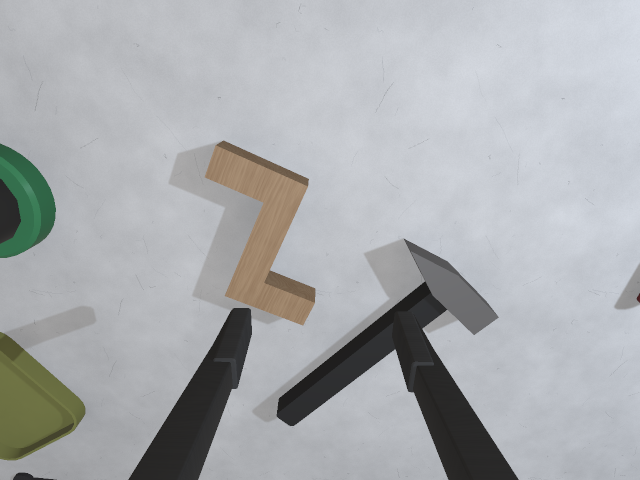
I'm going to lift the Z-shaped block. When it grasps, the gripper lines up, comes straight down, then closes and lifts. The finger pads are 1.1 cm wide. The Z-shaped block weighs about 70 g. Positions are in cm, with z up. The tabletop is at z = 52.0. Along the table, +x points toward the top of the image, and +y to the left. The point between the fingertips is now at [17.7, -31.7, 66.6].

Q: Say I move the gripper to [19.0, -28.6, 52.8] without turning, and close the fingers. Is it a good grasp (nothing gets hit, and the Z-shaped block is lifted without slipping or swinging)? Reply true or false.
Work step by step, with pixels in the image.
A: Open fingertips: [239, 201] and [321, 203]
Their height above the table: 0.8 cm
Way in: clear.
The fingers overlap it by 1.6 cm from their tips.
Width at the pads: 3.1 cm
Once gripped, the pads press on it about 20° from head-on.
Weight: about 70 g
Center of mass: [265, 238], 3.2 cm horizontally from the middle of where it's gripped
The pads can hold that.
Answer: true

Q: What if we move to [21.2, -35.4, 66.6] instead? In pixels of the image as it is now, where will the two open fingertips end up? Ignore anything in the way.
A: [334, 249] and [487, 252]

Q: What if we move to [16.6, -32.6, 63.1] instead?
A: [278, 299] and [394, 302]

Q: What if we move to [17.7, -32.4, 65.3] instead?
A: [269, 304] and [401, 307]

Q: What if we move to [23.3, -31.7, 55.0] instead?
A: [274, 151] and [367, 153]
